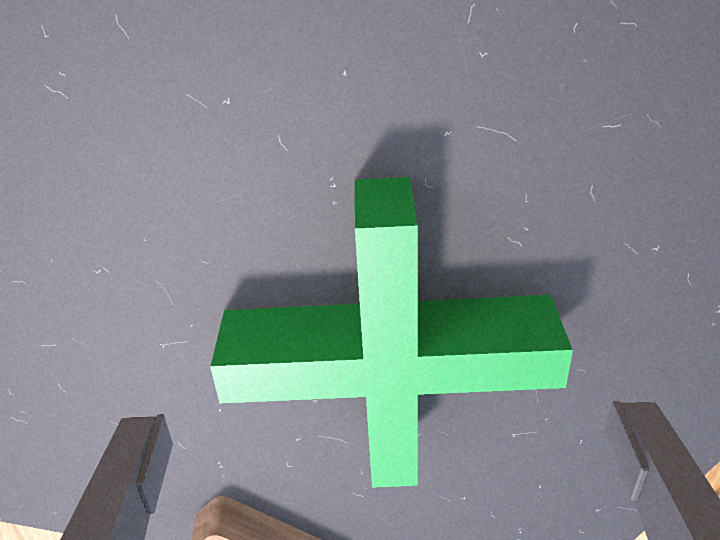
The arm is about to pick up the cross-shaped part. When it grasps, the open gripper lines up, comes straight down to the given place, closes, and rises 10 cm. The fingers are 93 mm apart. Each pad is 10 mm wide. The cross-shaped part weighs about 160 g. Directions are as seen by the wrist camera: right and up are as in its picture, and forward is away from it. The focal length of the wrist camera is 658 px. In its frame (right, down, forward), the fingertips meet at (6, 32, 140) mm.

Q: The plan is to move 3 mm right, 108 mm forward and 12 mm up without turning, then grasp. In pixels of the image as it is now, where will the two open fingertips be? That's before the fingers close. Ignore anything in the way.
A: (260, 327) and (508, 319)

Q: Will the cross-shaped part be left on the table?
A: No
